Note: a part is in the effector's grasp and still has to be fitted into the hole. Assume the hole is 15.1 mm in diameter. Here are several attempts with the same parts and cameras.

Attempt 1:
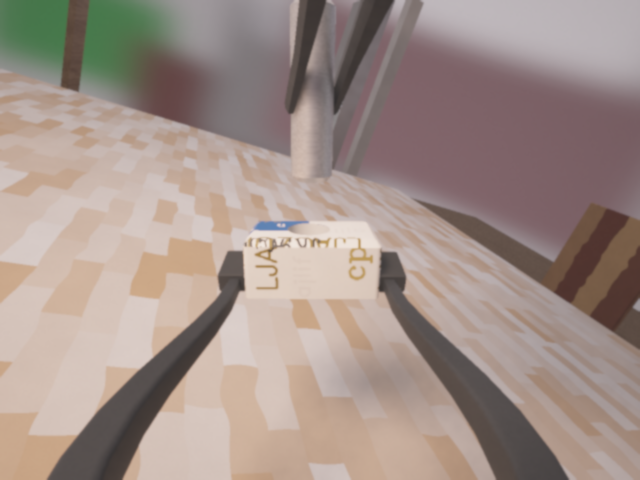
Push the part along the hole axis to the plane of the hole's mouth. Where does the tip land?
x=311, y=224
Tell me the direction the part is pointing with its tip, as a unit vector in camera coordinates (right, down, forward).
[-0.02, 0.95, 0.30]
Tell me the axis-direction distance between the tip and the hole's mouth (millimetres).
16.1

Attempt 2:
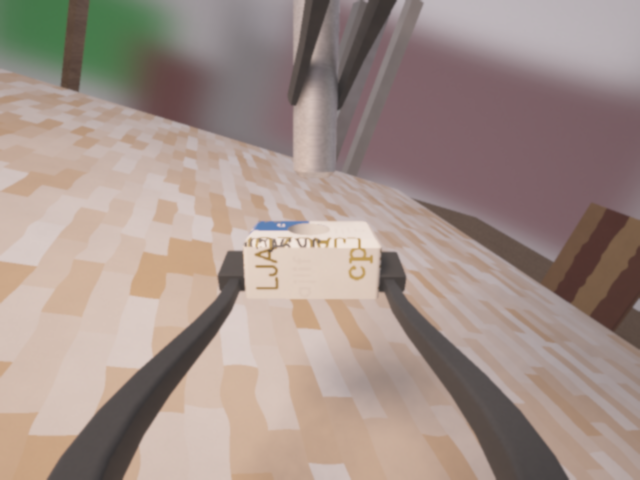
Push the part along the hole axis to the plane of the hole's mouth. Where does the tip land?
x=314, y=227
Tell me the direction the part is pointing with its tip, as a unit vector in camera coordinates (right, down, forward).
[-0.02, 0.97, 0.25]
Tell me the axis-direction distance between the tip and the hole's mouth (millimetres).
18.1
